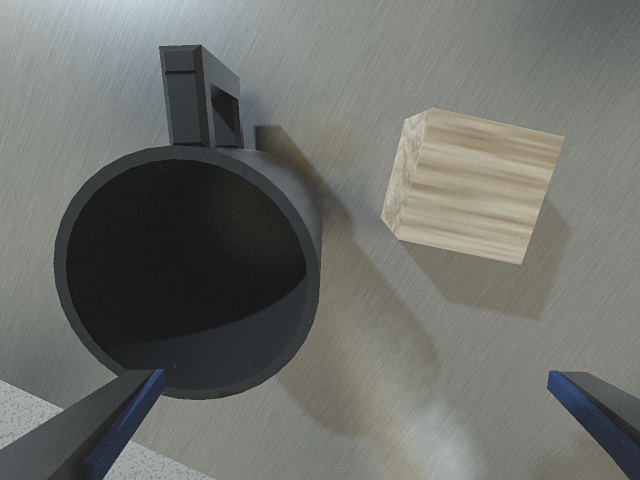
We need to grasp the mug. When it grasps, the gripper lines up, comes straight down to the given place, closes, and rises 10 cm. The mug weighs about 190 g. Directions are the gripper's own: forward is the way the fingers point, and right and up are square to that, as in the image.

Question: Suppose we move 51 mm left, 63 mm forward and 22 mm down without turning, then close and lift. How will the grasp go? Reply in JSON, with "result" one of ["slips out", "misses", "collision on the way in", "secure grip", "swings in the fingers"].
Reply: {"result": "slips out"}

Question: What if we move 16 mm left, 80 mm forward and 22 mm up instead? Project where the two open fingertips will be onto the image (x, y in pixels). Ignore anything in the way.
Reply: [200, 225] and [412, 225]
